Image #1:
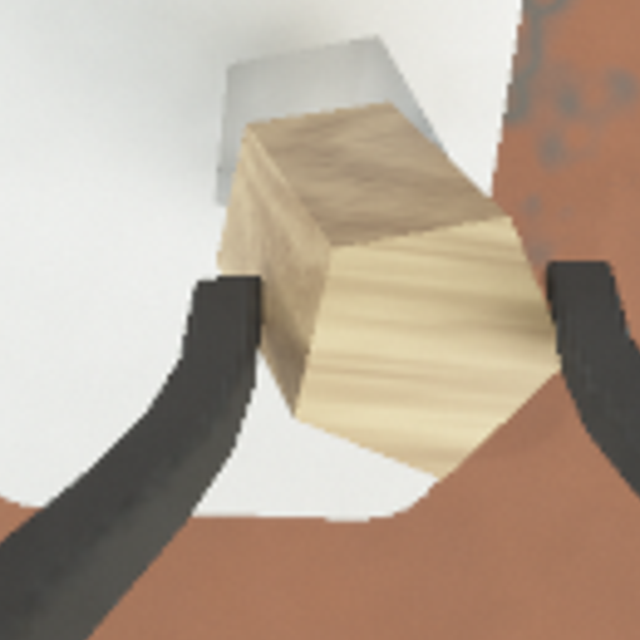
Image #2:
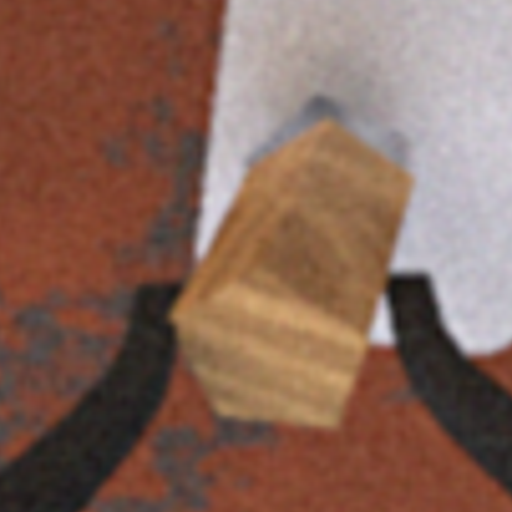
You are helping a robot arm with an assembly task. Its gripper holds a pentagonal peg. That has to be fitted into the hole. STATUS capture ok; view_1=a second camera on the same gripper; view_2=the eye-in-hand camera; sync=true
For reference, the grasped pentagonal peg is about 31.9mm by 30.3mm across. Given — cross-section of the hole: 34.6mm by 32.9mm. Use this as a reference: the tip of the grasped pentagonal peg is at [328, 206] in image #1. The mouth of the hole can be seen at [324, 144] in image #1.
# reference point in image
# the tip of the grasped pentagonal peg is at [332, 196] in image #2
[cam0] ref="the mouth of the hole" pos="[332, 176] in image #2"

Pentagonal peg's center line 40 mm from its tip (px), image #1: [411, 318]
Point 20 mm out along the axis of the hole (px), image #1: [332, 201]
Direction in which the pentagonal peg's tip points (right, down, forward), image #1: [-0.36, -0.29, 0.89]
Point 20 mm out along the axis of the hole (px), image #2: [330, 223]
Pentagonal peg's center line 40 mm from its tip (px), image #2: [281, 325]
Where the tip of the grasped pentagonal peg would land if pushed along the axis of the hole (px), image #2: [334, 162]
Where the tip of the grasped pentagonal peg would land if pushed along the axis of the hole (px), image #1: [323, 163]
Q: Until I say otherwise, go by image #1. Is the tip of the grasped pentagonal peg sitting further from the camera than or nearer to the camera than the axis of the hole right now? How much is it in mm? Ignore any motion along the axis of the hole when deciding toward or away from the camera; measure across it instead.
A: Further, 3 mm
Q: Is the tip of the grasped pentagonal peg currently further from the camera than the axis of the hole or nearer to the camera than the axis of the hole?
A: Further
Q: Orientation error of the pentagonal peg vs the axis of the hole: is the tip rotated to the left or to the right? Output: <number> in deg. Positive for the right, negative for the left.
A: -11.3
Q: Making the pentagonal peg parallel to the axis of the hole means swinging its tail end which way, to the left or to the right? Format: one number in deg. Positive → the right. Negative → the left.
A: -11.3
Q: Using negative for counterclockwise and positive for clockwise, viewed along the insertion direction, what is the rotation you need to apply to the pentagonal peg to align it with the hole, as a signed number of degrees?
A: -6.9°
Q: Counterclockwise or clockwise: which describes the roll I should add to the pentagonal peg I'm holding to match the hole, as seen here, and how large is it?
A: Counterclockwise, 6.9°.
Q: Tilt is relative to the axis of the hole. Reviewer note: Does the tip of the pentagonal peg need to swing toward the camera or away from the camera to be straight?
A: The tip needs to swing 4.1° toward the camera.
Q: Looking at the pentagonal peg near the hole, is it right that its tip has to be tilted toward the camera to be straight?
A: Yes
